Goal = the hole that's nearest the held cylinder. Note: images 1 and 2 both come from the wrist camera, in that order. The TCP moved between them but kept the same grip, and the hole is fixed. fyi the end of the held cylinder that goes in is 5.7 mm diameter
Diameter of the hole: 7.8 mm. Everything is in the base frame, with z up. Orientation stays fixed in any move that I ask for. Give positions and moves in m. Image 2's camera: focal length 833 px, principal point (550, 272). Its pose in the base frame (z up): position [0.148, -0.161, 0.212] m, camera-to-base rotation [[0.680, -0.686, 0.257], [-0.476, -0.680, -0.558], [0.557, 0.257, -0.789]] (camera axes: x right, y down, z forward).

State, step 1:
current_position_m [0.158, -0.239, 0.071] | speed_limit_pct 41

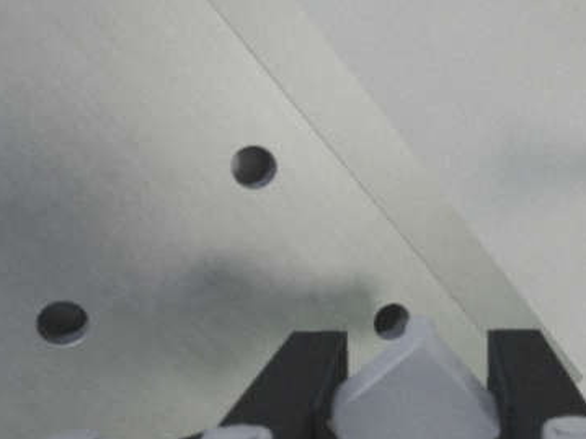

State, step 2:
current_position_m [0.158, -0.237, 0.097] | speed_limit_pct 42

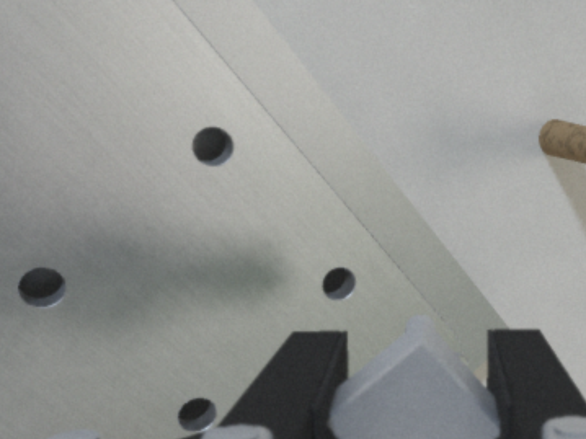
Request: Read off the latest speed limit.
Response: 42%
